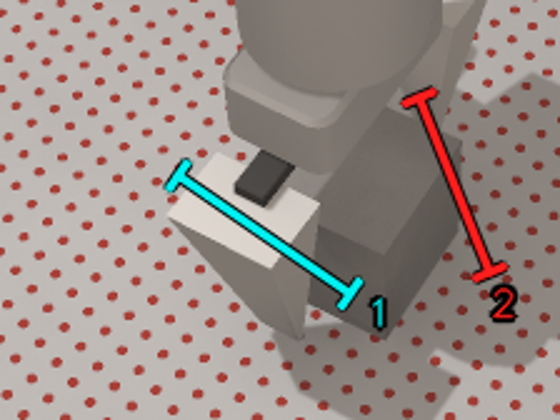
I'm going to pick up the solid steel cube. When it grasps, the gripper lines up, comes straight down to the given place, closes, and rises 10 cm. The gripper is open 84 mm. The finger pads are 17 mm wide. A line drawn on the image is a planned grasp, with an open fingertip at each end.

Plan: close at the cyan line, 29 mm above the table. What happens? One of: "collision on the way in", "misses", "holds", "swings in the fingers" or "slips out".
collision on the way in
